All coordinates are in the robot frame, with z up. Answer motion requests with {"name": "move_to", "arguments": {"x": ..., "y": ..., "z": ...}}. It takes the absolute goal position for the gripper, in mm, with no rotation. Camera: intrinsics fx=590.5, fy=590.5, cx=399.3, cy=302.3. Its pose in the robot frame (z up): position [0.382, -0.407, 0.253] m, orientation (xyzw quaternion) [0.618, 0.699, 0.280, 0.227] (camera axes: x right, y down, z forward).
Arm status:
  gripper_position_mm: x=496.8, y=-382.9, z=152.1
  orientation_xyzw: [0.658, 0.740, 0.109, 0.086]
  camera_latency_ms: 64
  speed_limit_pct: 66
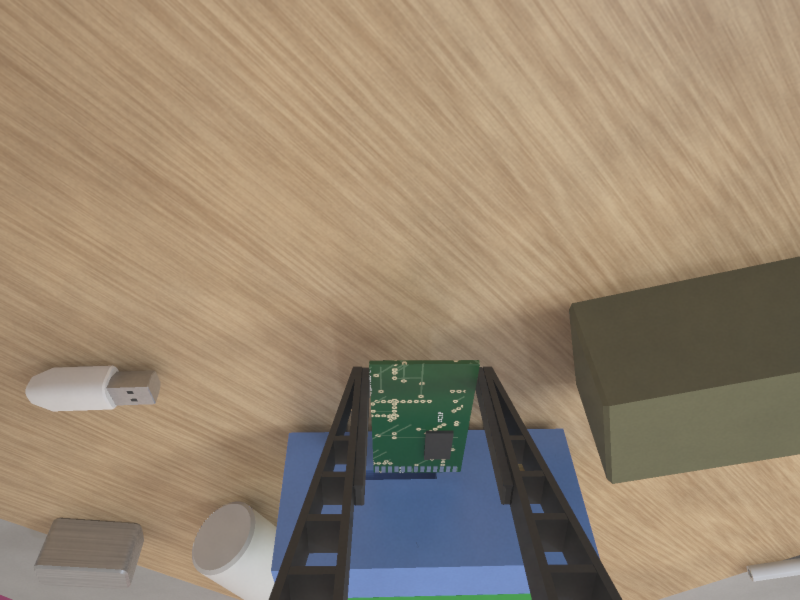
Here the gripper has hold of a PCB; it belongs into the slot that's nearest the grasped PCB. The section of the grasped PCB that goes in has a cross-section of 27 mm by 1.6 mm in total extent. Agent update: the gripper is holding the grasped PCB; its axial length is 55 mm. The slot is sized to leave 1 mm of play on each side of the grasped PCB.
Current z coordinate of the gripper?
152.1 mm

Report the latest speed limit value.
66%
